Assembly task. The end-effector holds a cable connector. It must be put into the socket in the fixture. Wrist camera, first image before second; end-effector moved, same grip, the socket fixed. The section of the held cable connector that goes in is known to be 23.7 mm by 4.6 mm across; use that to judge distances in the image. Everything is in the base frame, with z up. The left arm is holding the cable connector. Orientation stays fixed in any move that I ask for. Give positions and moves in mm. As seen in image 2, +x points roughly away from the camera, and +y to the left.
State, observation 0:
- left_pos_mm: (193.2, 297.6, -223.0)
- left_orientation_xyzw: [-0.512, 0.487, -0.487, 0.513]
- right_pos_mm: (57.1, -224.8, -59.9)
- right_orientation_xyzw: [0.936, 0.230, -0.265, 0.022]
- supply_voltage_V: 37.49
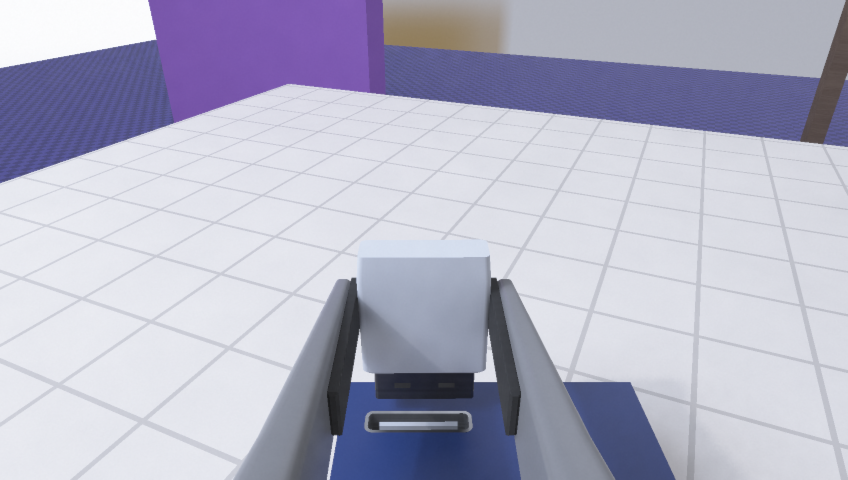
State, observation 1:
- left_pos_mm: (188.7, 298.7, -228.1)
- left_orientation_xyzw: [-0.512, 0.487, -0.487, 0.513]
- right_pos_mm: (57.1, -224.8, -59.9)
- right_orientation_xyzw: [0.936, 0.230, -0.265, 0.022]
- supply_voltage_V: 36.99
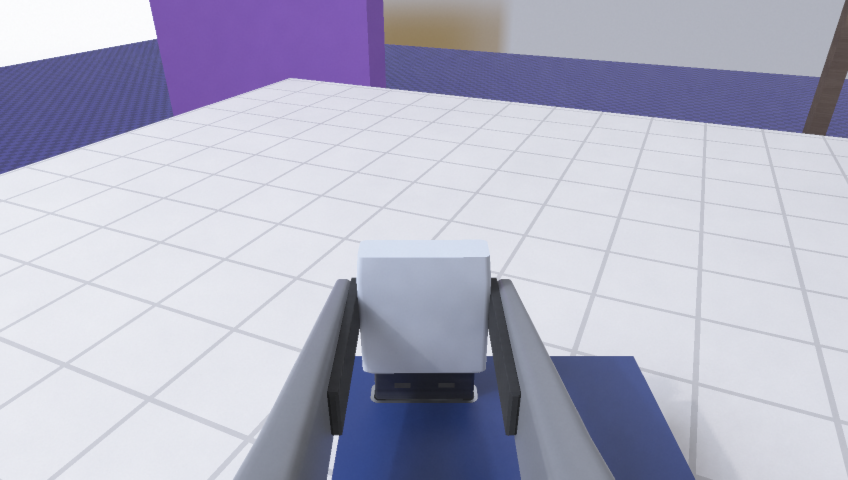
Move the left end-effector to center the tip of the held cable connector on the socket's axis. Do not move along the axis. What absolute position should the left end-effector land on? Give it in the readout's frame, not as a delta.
(188.9, 298.8, -228.1)
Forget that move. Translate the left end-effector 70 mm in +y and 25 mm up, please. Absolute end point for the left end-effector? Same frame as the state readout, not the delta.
(188.7, 368.7, -203.1)
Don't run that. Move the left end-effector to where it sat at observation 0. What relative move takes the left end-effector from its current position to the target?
(4.5, -1.1, 5.1)
